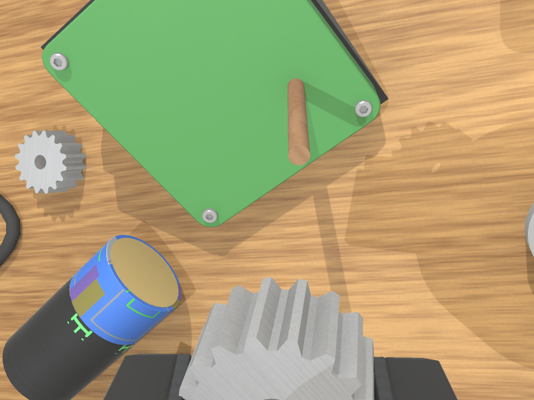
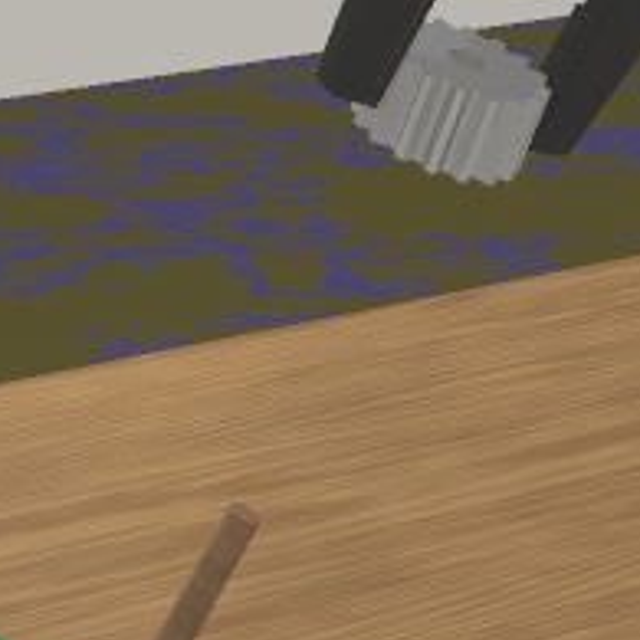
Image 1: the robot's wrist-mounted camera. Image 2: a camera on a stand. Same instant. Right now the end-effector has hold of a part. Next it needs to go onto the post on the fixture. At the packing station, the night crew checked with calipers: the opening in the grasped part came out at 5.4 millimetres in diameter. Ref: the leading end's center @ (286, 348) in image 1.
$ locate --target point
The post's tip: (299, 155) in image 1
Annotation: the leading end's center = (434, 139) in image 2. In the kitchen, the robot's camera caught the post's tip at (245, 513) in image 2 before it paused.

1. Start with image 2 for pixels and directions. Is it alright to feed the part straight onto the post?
No. Tilt the part's rear end 7° right and 3° to the far side, pivoting on its leading end. Move the part 0.0023 m right and 0.0020 m to the far side. Then slide it straight on.
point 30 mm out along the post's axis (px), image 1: (302, 225)
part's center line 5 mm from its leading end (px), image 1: (281, 374)
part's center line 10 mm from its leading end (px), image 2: (460, 72)
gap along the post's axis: 0.0621 m
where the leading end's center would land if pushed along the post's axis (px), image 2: (228, 510)
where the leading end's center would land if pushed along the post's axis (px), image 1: (286, 155)
